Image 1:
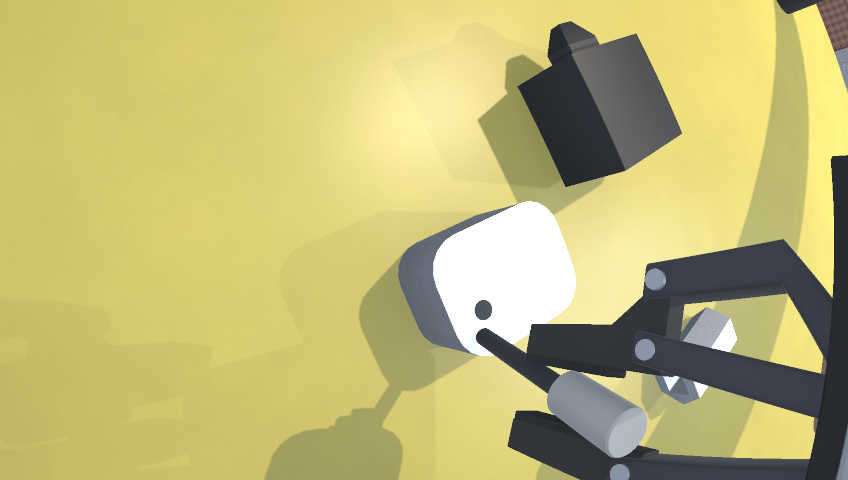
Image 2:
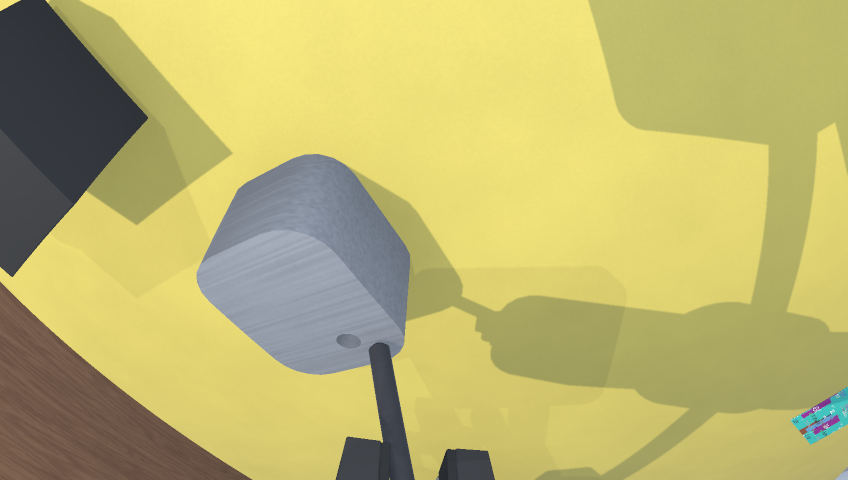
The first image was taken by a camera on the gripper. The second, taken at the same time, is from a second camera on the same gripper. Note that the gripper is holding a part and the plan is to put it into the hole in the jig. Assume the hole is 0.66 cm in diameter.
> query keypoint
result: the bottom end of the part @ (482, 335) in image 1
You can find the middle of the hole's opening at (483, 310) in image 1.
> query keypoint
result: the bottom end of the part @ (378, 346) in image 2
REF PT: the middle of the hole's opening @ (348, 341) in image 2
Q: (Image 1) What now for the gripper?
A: Tilt the part's rear end 13° toward the top of the picture, pivoting on its leading end. Move the part 8.1 mm toward the top of the picture. Then guide it straight in.

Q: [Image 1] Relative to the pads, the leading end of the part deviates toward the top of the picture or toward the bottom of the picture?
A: Up
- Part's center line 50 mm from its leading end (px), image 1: (577, 400)
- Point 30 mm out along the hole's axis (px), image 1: (540, 314)
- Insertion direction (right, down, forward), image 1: [-0.38, 0.07, 0.92]
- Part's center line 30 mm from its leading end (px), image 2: (396, 451)
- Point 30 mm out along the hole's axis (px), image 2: (332, 444)
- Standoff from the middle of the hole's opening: 0.8 mm
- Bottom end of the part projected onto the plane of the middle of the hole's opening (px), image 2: (378, 343)
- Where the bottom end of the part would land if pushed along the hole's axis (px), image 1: (481, 335)
